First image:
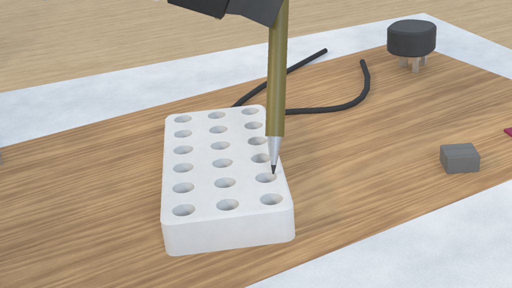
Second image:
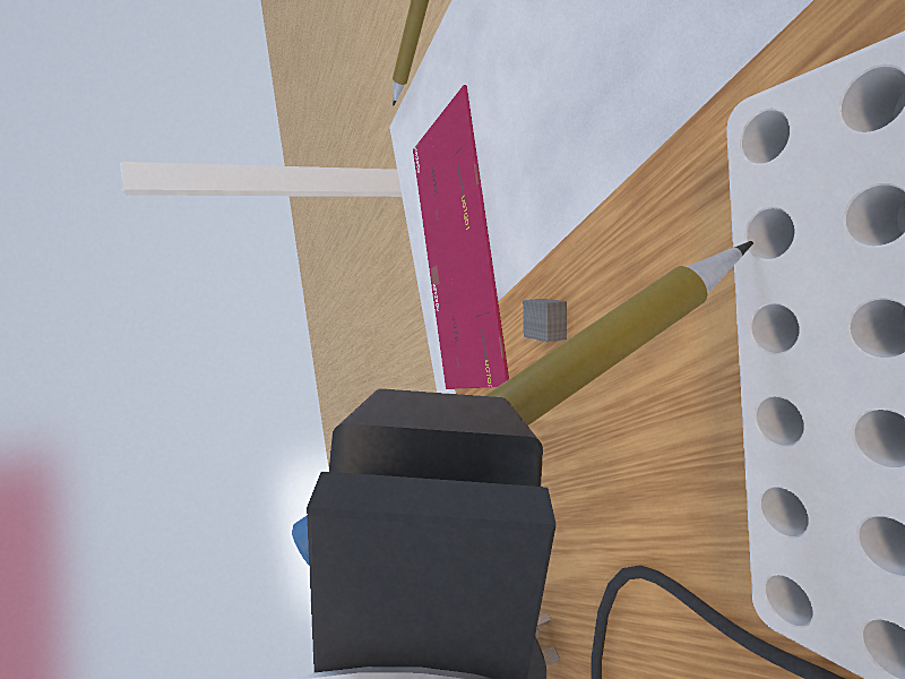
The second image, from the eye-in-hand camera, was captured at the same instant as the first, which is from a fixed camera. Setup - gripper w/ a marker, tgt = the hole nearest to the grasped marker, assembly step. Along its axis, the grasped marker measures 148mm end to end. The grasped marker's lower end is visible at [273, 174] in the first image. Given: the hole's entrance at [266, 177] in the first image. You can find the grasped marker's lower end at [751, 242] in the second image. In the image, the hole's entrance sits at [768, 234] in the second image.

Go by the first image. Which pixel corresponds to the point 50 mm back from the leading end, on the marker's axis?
[276, 97]

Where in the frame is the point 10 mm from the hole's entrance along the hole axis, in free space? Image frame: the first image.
[264, 163]

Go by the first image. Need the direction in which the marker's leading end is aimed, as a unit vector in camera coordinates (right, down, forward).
[-0.04, 1.00, 0.00]

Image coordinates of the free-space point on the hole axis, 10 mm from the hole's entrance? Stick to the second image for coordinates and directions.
[744, 234]

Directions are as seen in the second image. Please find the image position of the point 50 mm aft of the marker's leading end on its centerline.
[620, 332]

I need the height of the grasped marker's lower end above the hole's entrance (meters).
0.0004 m

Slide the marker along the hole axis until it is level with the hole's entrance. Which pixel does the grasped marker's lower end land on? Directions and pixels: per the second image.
[752, 242]

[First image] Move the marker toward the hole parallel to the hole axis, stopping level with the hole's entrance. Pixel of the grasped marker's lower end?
[273, 174]

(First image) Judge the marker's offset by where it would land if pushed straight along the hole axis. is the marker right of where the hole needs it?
yes

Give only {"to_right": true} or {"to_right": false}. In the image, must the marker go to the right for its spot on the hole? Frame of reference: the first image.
{"to_right": false}

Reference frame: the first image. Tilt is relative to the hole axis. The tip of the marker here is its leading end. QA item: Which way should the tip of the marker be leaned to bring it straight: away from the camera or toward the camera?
The tip should be leaned 27° away from the camera.

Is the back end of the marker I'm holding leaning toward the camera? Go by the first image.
No.

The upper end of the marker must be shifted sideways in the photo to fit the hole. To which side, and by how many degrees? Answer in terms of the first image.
Left, 7°

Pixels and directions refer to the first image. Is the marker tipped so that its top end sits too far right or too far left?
right

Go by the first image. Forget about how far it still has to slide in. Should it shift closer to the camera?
Yes

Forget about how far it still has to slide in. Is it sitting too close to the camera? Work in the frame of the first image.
No

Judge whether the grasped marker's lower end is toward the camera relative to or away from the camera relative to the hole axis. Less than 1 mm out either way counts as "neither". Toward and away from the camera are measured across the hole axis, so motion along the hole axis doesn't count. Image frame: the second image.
Away

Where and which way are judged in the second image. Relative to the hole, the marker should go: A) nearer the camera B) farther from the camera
A
